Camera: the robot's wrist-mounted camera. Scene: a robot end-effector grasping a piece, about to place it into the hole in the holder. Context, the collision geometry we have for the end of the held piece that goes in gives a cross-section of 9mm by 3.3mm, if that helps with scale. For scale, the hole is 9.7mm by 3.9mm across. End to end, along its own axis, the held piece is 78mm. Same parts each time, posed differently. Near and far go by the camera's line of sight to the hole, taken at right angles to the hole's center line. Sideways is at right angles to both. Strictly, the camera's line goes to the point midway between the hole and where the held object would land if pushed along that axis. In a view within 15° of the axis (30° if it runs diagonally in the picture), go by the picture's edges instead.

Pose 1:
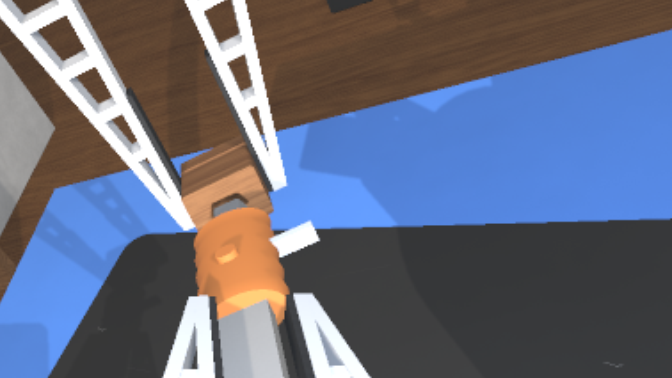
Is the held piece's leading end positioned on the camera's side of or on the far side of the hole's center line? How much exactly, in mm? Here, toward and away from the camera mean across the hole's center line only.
Camera's side, 0.1 mm
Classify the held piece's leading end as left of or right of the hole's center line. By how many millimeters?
0.0 mm
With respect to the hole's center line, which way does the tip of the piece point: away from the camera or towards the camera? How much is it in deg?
0°
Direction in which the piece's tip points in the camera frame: [-0.01, -0.50, 0.87]

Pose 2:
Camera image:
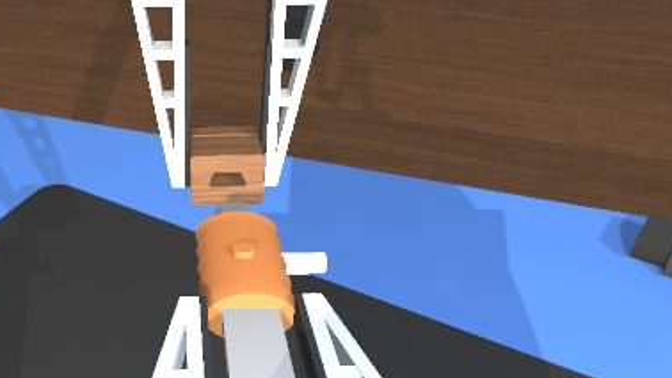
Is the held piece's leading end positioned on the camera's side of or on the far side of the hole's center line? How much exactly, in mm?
0.0 mm
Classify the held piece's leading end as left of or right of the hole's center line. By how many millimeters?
0.0 mm
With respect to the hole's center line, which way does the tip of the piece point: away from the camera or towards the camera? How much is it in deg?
0°
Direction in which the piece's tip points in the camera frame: [-0.01, -0.50, 0.87]

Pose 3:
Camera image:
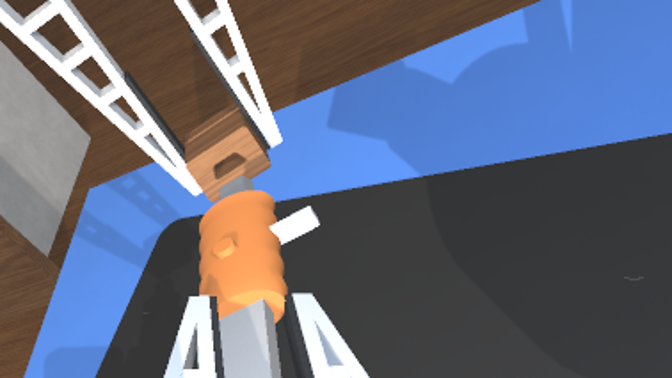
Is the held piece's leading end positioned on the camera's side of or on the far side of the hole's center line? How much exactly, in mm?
Camera's side, 3.6 mm
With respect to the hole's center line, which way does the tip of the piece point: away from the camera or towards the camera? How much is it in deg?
Towards, 6°
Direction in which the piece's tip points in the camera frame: [0.02, -0.59, 0.80]

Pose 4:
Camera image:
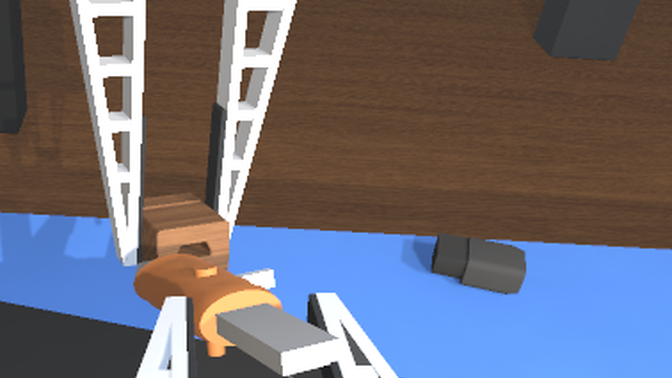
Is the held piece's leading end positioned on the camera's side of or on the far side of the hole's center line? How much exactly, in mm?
Camera's side, 6.2 mm
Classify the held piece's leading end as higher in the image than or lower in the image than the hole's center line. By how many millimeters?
Lower, 10.3 mm
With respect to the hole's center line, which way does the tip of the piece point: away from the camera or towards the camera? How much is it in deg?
Away, 9°
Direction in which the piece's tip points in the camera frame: [-0.36, -0.23, 0.90]

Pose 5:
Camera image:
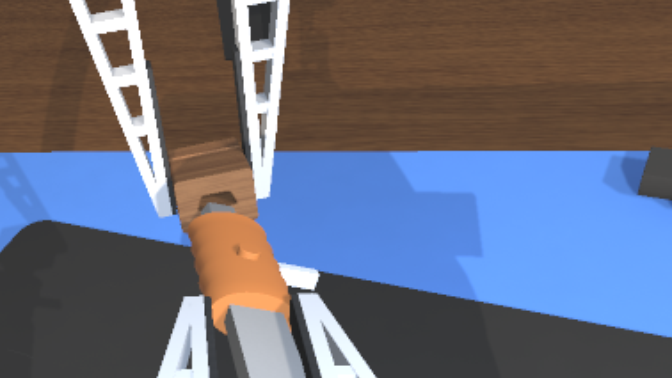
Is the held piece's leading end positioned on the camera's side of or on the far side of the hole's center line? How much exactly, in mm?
Far side, 1.4 mm
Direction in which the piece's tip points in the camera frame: [-0.08, -0.49, 0.87]

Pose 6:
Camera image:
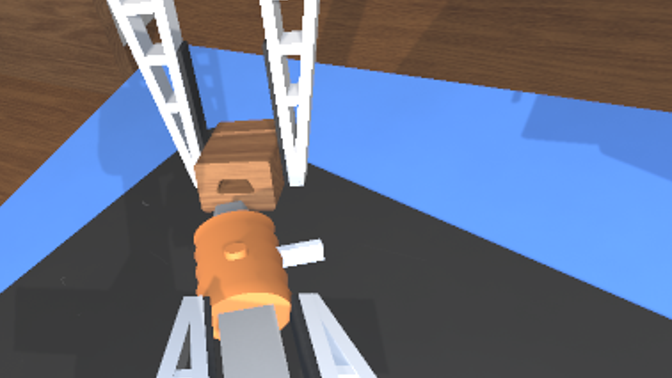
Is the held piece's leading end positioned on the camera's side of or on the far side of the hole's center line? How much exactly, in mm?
Far side, 1.2 mm
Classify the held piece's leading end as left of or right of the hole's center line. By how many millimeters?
Right, 1.2 mm
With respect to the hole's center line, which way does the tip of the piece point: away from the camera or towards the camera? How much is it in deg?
Away, 15°
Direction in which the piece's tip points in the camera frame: [-0.01, -0.50, 0.87]

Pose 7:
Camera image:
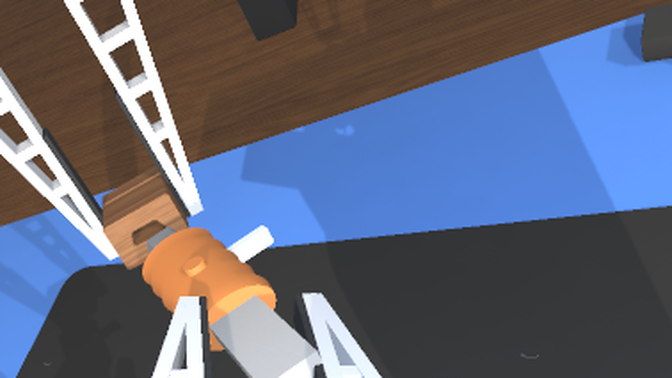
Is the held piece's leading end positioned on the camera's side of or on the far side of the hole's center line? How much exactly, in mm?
Camera's side, 2.7 mm
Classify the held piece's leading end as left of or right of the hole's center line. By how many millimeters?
Right, 2.9 mm
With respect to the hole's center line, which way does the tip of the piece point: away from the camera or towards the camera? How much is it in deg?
Away, 3°
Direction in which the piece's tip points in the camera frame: [-0.30, -0.36, 0.88]

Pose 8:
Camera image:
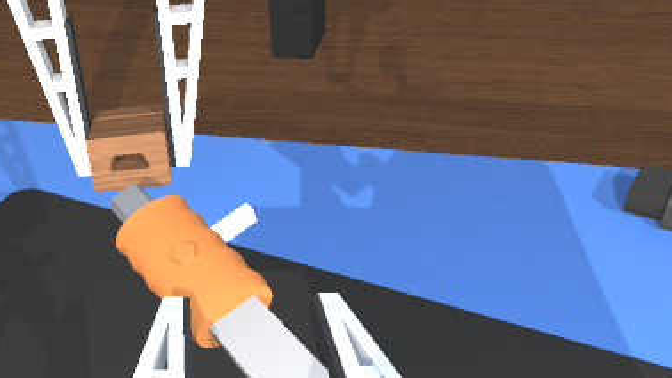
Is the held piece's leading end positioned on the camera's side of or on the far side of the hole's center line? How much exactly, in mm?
Far side, 3.4 mm
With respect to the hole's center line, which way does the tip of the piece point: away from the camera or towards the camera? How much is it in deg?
Towards, 3°
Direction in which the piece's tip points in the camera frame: [-0.45, -0.54, 0.71]
